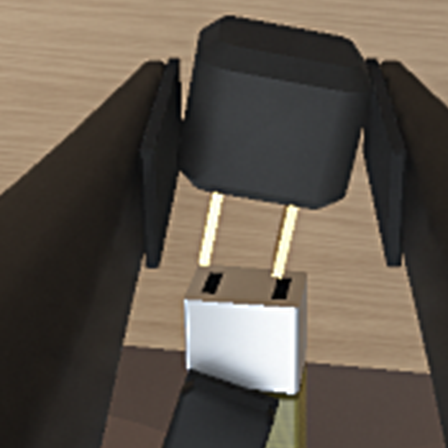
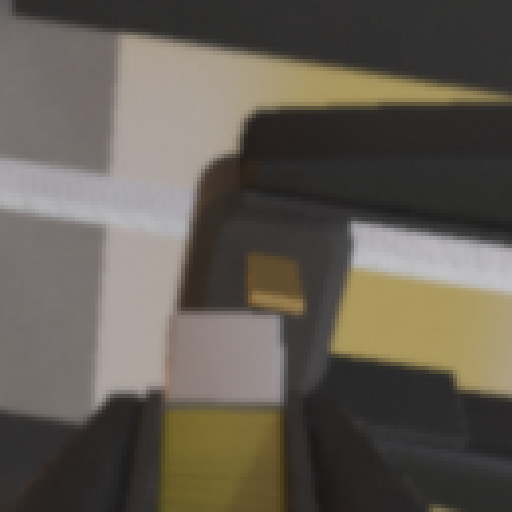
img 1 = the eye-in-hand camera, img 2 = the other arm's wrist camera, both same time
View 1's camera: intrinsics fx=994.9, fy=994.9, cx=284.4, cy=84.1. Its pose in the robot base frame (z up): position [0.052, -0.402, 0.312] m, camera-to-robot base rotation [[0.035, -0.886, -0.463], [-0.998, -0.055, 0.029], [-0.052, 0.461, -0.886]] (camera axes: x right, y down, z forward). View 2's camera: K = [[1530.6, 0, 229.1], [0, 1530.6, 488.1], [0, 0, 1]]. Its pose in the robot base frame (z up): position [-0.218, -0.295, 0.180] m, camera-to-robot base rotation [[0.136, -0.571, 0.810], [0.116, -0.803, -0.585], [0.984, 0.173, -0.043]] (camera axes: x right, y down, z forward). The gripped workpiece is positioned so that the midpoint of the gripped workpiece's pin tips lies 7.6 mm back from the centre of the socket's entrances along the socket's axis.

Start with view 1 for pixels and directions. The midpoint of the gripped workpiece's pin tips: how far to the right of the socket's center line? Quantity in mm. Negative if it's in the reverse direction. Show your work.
Tip at (240, 262), socket at (246, 285)
Gap along the axis ≈ 7.6 mm
Pushed straight in, it lands at (240, 301)
Its miss has a component of 6.2 px to the left
Scale that way ≈ 5.62 px/mm
Offset = 6.2 / 5.62 = 1.1 mm
Answer: -1.1
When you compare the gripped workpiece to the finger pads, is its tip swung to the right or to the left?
Left
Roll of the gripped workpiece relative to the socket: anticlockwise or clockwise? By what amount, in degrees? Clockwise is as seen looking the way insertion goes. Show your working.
Across its tip, its midline runs from (199, 256) to (280, 269)
Matched to the socket, that would run from (200, 252) to (280, 273)
So it's rolled about 10° anticlockwise
Answer: Anticlockwise, 10°
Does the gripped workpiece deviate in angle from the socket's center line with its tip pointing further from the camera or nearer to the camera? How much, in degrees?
Further, 2°
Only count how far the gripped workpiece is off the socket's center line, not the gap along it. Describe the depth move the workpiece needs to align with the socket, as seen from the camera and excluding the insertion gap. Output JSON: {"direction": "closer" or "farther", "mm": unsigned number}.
{"direction": "farther", "mm": 5.1}
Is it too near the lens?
Yes
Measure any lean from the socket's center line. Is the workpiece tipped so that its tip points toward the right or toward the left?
Its tip points toward the left.
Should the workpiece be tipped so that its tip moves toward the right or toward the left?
Its tip should move toward the right.
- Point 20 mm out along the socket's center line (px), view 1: (245, 185)
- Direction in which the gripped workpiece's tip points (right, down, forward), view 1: [-0.20, 0.92, 0.35]
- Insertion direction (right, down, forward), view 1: [0.00, 0.94, 0.34]
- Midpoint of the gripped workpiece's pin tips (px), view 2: (266, 352)
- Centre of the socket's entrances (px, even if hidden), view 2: (223, 387)
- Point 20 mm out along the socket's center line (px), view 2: (224, 299)
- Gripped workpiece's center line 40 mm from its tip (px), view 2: (258, 250)
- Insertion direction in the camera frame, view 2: [-0.01, 0.62, -0.78]
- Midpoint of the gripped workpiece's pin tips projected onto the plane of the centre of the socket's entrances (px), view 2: (267, 387)
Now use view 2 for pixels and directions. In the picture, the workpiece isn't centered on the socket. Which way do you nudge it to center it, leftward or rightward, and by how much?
Leftward, 5.2 mm
